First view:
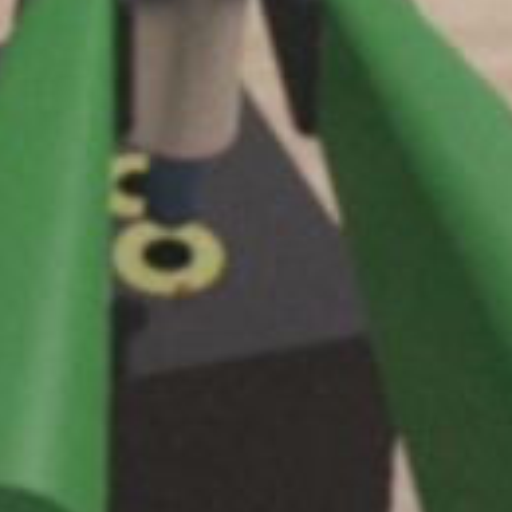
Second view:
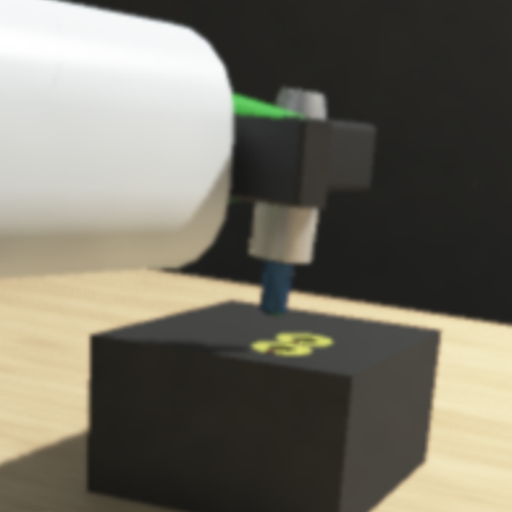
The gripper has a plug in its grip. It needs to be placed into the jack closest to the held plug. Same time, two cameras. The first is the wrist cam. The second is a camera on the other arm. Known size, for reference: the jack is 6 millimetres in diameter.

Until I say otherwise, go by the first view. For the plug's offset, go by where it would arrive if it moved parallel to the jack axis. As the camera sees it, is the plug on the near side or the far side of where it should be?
the near side
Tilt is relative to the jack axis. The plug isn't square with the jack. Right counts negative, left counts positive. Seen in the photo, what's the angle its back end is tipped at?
-4°
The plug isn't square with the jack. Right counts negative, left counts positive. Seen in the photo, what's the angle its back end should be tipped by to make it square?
4°
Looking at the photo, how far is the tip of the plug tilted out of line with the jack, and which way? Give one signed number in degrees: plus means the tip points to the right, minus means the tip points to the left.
-4°
